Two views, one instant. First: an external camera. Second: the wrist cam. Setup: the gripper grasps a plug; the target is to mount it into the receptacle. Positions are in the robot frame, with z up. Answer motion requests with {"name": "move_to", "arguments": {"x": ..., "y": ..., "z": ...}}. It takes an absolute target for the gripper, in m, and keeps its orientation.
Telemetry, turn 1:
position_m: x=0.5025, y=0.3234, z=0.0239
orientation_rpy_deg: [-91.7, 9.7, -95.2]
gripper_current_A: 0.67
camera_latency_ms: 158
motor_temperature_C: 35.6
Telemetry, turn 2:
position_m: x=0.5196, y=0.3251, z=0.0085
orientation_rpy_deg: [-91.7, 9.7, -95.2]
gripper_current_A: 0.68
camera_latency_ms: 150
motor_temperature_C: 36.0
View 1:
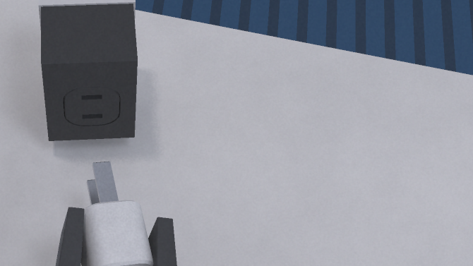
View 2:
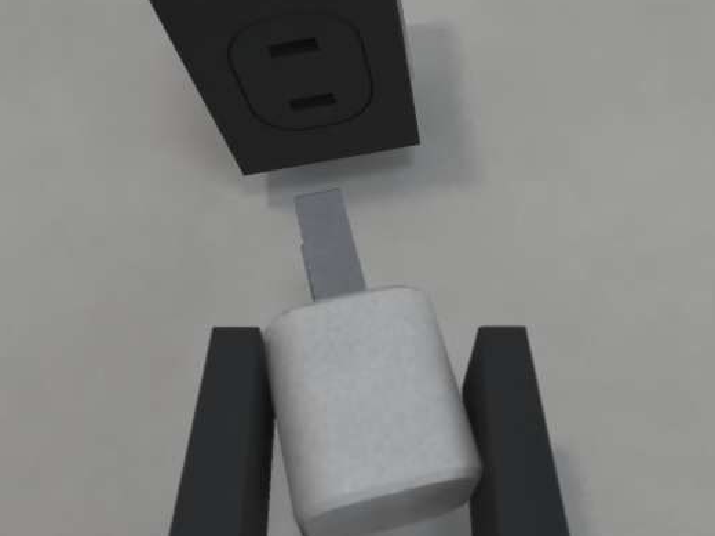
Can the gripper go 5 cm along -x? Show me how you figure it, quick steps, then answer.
Now at x=0.5196, y=0.3251, z=0.0085
Move by x=-0.0500, y=0.0000, z=0.0000
x: 0.5196 - 0.0500 = 0.4696
y: 0.3251 + 0.0000 = 0.3251
z: 0.0085 + 0.0000 = 0.0085
So: {"name": "move_to", "arguments": {"x": 0.4696, "y": 0.3251, "z": 0.0085}}
